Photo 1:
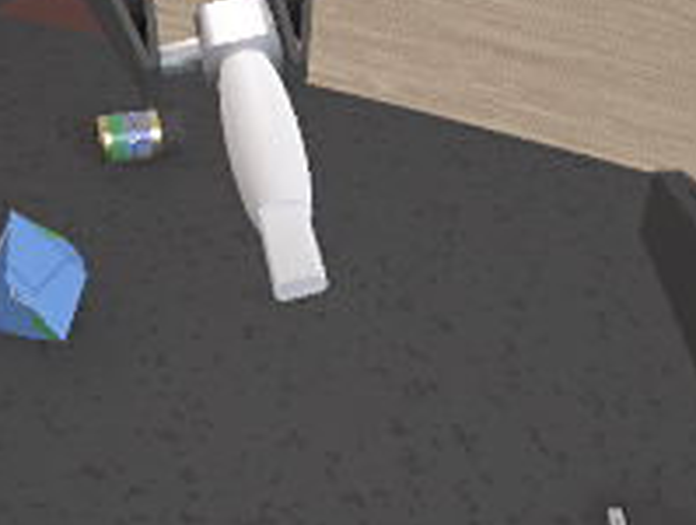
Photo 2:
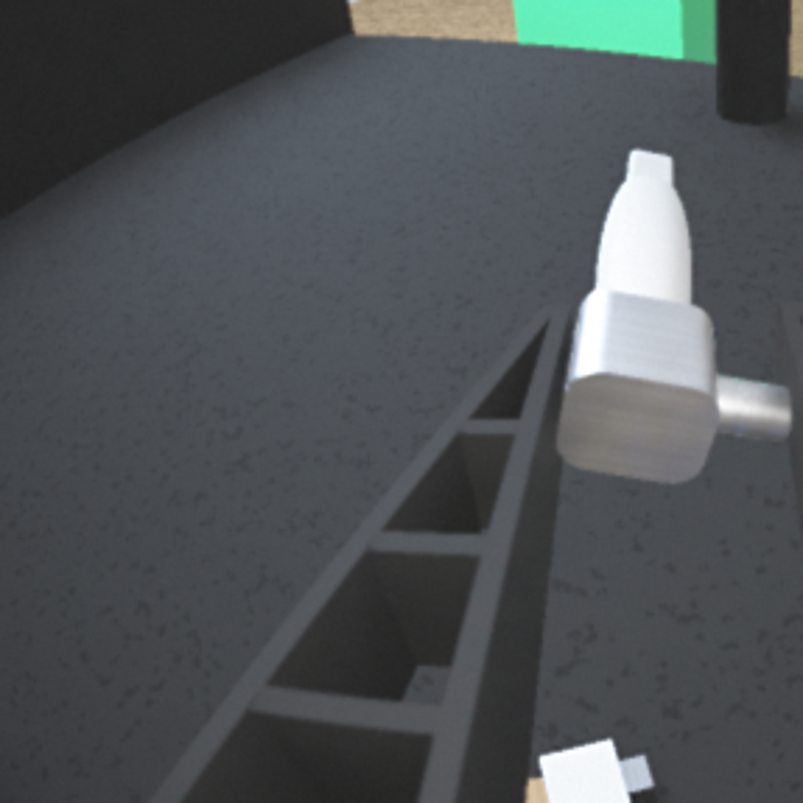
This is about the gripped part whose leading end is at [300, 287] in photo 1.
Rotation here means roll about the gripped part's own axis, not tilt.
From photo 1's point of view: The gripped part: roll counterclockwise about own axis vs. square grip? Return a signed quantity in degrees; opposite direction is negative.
14
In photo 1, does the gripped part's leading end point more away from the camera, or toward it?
toward
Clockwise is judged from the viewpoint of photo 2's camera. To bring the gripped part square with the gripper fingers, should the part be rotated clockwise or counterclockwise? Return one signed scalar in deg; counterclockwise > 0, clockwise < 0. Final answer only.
14
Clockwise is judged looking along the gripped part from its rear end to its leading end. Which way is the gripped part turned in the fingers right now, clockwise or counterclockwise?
clockwise
